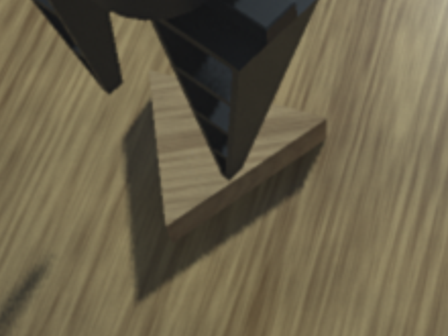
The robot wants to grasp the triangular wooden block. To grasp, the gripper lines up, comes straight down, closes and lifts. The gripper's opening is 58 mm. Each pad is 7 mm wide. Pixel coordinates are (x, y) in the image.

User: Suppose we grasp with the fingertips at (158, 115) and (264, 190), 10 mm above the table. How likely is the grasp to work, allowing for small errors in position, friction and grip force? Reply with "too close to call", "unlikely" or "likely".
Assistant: unlikely
